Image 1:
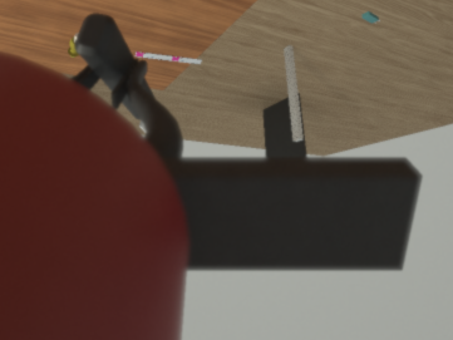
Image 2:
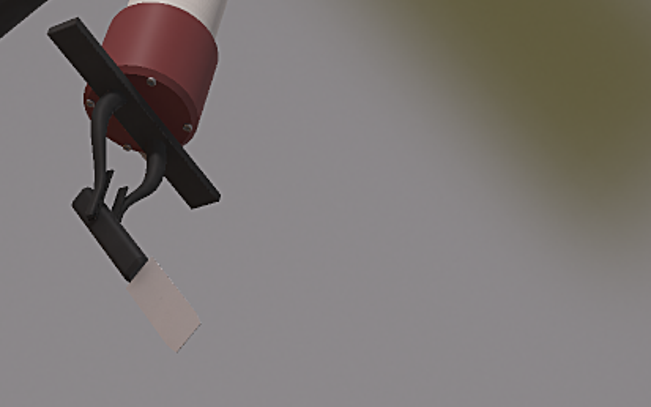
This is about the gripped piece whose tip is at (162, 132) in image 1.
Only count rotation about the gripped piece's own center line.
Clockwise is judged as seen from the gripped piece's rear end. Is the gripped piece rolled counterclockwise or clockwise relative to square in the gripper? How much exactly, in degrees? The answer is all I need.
clockwise, 12°
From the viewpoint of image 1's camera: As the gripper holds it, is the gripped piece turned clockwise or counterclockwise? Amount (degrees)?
clockwise, 12°
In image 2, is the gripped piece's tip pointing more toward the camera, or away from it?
toward
